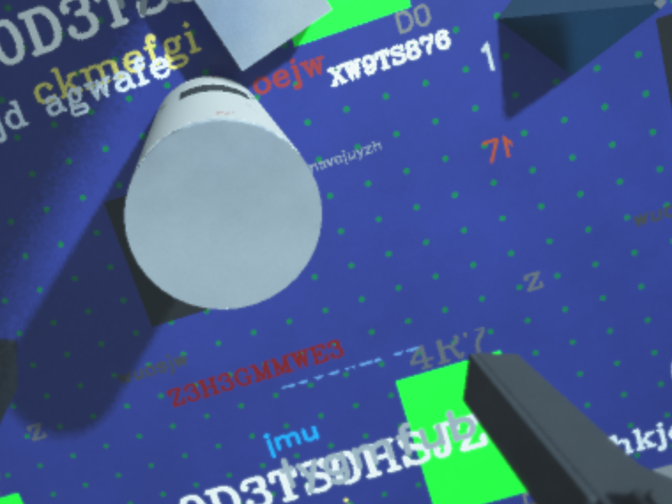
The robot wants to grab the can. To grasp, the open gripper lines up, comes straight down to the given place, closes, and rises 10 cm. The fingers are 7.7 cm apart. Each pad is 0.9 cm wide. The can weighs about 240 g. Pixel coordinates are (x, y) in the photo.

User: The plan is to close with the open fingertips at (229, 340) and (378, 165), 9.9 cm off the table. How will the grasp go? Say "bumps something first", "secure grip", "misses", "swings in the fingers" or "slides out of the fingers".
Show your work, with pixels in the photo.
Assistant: Way in: clear.
Between the pads: nothing. They close 0.5 cm to the side of it.
Answer: misses
